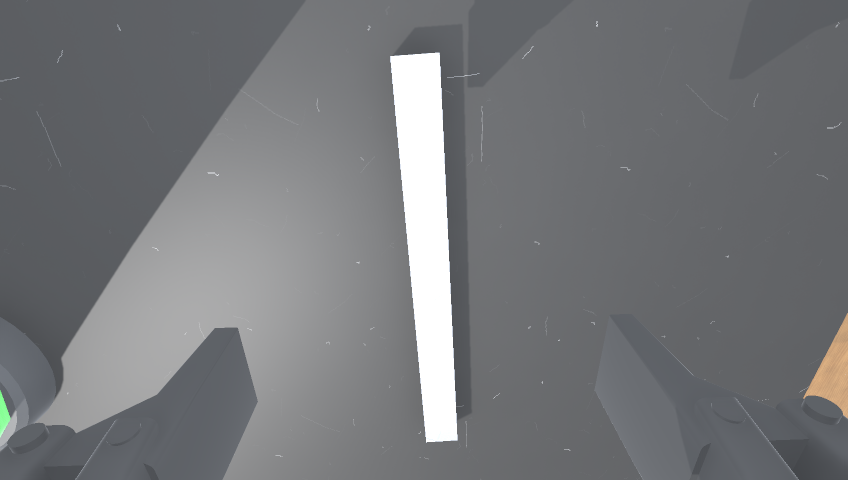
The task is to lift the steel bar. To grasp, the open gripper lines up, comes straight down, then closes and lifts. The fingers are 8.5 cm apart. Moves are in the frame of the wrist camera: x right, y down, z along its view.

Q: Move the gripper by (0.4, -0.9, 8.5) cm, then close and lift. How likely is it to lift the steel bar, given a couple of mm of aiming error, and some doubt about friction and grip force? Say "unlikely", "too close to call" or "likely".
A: too close to call

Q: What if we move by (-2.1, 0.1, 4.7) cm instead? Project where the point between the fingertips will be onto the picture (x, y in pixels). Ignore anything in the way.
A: (366, 324)

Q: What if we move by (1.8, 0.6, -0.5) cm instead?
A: (503, 394)
